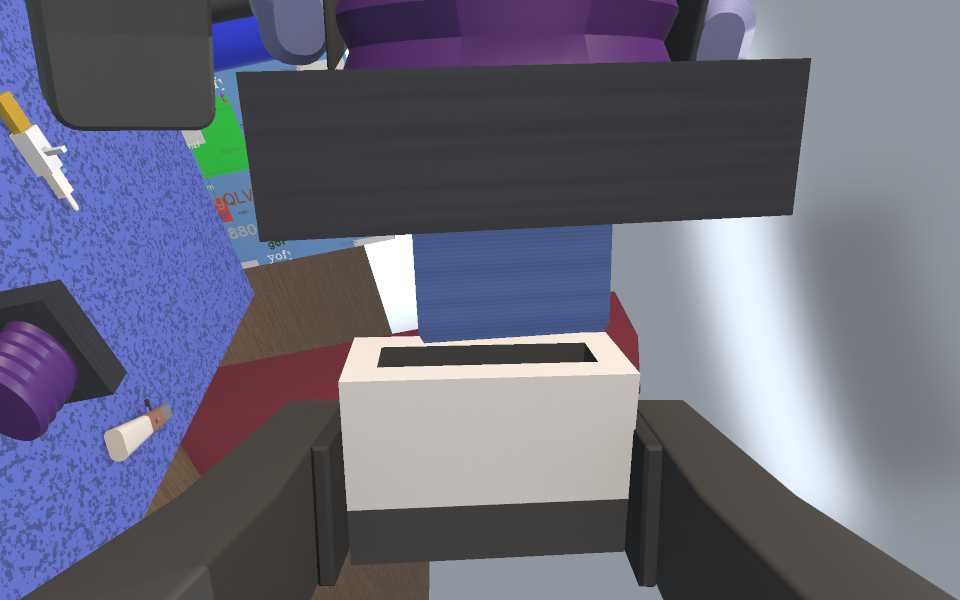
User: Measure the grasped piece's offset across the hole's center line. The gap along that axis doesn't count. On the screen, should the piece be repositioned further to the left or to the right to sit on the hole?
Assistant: It should be repositioned further to the left.
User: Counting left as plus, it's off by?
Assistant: -3.7 mm
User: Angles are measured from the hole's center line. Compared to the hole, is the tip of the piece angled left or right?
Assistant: Right.
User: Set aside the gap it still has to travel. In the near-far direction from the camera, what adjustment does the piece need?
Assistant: Move it nearer the camera.
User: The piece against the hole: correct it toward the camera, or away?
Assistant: toward the camera
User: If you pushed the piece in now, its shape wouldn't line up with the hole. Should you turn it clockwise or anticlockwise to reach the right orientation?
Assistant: Turn it clockwise.
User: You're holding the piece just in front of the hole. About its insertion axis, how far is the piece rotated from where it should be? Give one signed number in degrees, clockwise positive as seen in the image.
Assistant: -2°
